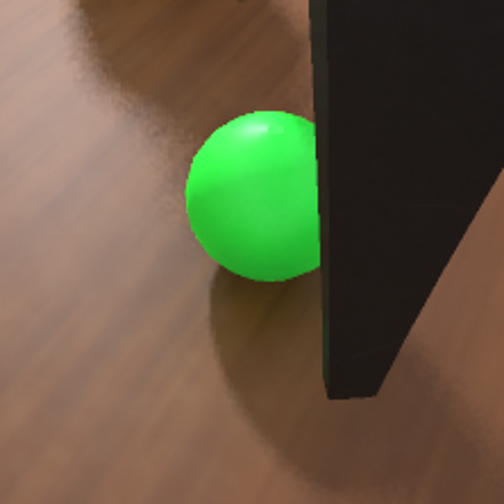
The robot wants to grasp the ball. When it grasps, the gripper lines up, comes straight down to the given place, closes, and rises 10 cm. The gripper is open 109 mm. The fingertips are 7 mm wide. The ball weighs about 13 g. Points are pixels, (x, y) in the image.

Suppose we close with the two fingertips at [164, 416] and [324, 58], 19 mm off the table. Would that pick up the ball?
Yes.
